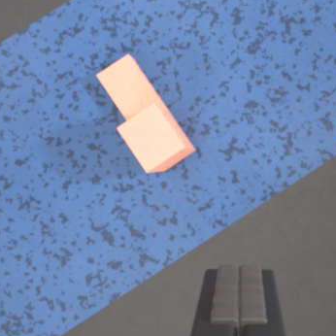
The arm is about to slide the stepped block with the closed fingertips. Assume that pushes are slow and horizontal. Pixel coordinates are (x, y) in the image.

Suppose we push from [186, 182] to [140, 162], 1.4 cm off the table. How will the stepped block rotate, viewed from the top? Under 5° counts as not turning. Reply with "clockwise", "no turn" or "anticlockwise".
clockwise
